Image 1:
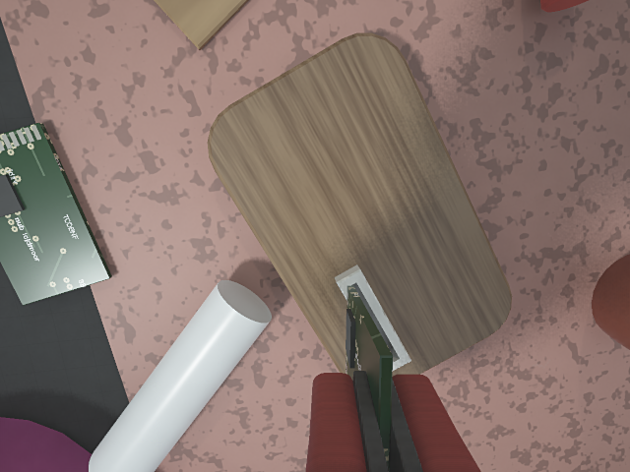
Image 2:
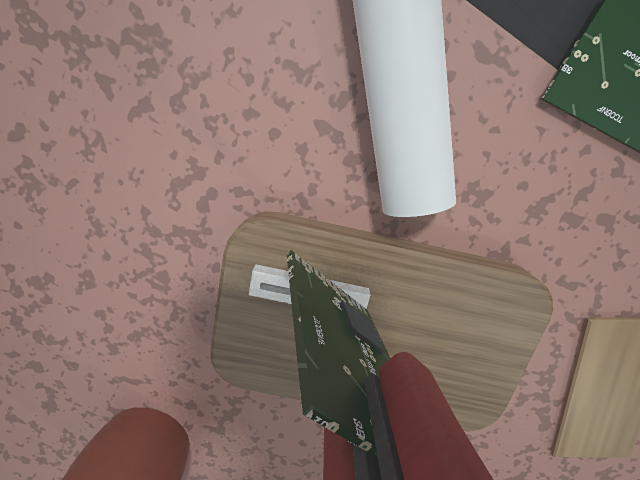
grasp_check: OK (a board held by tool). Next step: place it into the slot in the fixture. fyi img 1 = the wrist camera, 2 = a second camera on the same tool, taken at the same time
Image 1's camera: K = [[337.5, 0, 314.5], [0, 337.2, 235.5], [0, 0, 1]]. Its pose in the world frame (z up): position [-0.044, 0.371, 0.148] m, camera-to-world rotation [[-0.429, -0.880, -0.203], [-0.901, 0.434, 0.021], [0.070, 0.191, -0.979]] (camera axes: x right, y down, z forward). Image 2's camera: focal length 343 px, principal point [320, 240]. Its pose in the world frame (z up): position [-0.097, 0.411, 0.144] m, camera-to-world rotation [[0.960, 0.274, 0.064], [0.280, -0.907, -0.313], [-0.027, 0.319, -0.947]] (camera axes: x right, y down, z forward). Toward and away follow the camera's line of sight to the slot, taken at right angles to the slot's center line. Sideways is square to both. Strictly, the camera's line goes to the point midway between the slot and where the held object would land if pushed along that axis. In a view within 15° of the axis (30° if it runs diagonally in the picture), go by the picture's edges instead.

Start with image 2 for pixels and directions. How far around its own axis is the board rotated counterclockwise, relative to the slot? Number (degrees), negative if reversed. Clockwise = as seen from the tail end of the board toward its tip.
-31
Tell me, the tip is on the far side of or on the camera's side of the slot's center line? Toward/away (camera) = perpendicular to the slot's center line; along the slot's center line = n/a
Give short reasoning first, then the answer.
Image 2: tip at [328, 283], slot at [309, 295]
Image 1: tip at [349, 335], slot at [375, 323]
Let g be the gap along the axis, d the offset away from image 2's camera, and s the offset to the right in image 2
s ≈ 4.8 mm
In image 2 it looks -3.5 mm out along the axis: 0.47 g + 0.88 d - 0.05 s = -3.5
In image 1 it looks -0.5 mm out along the axis: 0.49 g - 0.14 d - 0.86 s = -0.5
Solving: g = 5.5 mm, d = -6.6 mm
=> camera's side
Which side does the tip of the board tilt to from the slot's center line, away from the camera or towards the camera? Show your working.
Tip at [328, 283]
30 mm back along its center line: [357, 371]
If it were straight, that would be at [328, 366]
The difference has a component of 4.9 px away from the camera
At about 5.21 px/mm, that's 4.9 / 5.21 = 0.9 mm
Its tail end leans asin(0.9 / 30) = 2° that way, so its tip points towards the camera
=> towards
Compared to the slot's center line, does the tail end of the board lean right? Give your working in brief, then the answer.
Tip at [328, 283]
30 mm back along its center line: [357, 371]
If it were straight, that would be at [328, 366]
The difference has a component of 30.2 px right
At about 6.28 px/mm, that's 30.2 / 6.28 = 4.8 mm
Its tail end leans asin(4.8 / 30) = 9° that way, so its tip points left
=> yes
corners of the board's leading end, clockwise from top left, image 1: [347, 285], [353, 285], [351, 384], [345, 384]
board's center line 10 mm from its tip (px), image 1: [353, 350]
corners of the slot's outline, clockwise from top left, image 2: [260, 282], [358, 302], [356, 309], [259, 289]
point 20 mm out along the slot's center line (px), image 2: [303, 341]
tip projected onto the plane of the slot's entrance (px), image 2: [328, 274]
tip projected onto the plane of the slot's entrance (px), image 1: [345, 325]
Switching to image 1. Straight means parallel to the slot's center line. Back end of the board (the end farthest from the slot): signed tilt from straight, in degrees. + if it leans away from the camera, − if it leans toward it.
-9°
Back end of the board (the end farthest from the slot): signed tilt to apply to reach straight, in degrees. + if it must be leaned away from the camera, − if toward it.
9°
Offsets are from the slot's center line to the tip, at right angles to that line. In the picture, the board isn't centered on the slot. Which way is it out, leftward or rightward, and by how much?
Leftward, 7.6 mm
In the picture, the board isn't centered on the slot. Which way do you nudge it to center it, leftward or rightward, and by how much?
Rightward, 7.6 mm
